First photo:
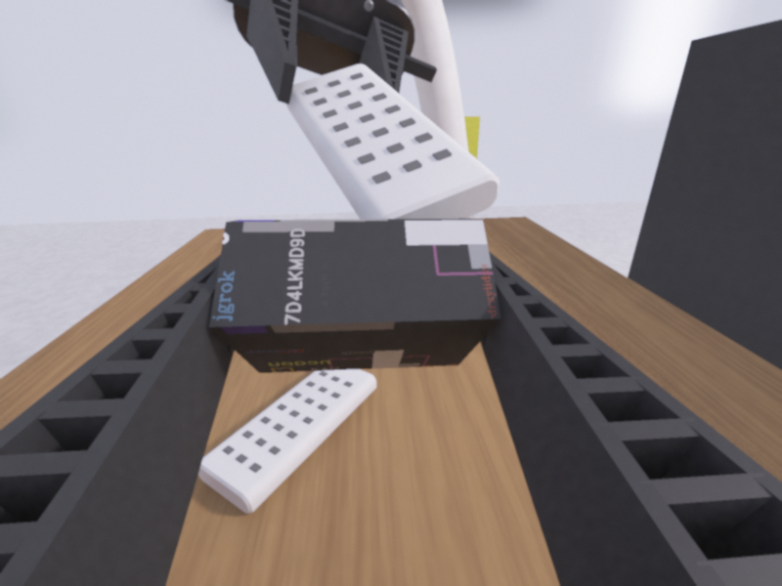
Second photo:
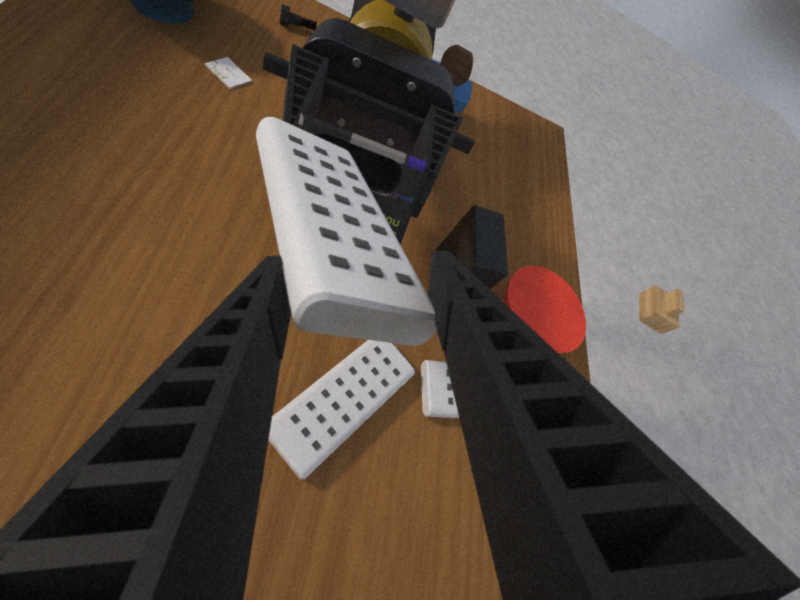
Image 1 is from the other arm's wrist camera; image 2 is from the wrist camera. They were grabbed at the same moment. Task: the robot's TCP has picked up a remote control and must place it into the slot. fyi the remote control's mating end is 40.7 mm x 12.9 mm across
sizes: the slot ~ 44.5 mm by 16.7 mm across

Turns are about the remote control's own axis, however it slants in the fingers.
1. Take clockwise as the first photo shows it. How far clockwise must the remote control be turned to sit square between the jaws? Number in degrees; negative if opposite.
30.3
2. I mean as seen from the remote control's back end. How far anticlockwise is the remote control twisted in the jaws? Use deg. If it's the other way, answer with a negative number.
-30.3
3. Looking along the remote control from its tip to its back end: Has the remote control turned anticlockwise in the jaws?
Yes
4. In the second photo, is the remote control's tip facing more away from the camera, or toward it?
Away
